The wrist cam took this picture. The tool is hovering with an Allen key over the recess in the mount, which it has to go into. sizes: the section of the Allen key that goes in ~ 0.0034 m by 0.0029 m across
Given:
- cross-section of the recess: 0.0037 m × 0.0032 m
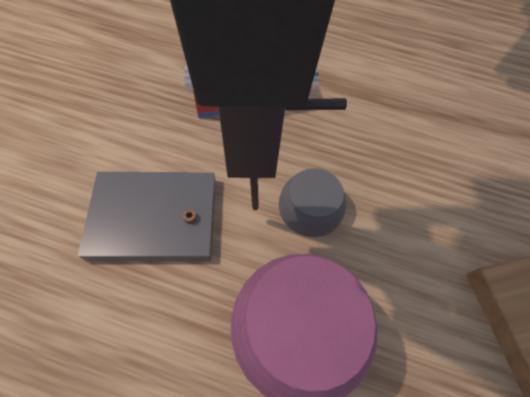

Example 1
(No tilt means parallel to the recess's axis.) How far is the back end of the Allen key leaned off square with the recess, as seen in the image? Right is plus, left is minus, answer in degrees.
-2.3°
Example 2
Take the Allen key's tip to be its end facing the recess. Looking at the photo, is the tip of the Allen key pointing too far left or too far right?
It's pointing too far right.
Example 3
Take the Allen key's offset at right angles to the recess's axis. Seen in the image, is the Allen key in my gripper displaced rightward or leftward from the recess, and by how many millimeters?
Rightward, 32.5 mm
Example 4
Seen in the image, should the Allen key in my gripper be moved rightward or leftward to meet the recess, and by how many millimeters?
Leftward, 32.5 mm
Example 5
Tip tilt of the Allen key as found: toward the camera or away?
As found, the tip is tilted 2.0° away from the camera.
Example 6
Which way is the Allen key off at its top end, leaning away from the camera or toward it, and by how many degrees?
Toward the camera, 2.0°
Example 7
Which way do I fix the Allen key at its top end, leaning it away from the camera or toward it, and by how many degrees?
Away from the camera, 2.0°
